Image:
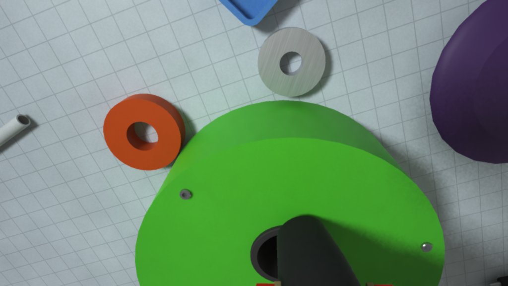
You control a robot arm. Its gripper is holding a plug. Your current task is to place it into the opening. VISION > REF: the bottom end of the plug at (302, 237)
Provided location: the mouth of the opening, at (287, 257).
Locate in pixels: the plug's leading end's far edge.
(304, 257)

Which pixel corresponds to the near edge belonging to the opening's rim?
(283, 233)

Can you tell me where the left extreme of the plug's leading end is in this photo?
(277, 241)

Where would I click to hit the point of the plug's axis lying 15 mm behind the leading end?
(310, 263)

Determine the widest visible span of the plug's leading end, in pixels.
51

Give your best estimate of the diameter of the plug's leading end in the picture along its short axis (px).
42

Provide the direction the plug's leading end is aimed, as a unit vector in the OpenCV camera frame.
[-0.05, -0.33, 0.94]

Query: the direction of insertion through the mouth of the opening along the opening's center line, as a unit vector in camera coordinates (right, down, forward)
[0.02, -0.40, 0.92]

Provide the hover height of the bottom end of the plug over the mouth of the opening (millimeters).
1

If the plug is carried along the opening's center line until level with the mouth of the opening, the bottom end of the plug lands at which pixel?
(301, 235)

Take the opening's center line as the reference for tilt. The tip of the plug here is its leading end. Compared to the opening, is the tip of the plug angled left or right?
Left.

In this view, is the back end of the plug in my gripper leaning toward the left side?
No

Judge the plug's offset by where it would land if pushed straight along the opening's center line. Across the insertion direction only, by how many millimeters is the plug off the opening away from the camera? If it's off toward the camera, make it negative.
-11 mm

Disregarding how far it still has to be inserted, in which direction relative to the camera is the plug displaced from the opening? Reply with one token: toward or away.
toward
